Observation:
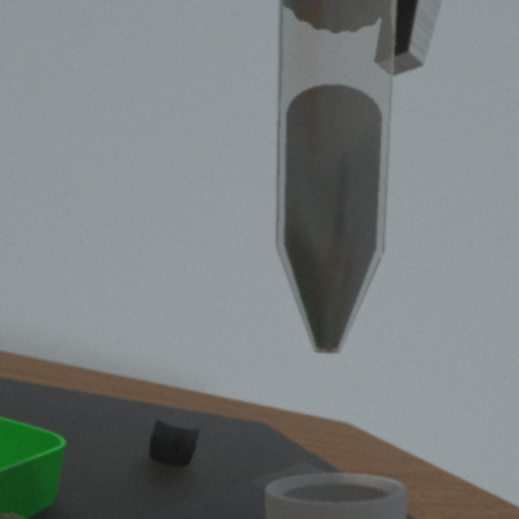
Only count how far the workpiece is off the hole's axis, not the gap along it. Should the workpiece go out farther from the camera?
No
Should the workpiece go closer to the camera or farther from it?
Closer
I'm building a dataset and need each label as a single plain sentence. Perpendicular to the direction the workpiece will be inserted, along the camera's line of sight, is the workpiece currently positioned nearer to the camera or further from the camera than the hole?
It is positioned further from the camera.
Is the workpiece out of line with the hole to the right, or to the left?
left
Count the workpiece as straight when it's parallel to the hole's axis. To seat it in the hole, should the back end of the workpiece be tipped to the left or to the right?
left
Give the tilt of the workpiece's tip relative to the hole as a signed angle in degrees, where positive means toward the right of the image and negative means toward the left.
-2°
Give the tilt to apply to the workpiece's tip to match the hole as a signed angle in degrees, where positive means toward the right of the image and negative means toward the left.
+2°
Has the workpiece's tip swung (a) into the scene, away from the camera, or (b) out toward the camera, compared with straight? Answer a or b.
b
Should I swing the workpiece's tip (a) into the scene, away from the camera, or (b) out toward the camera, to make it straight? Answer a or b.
a
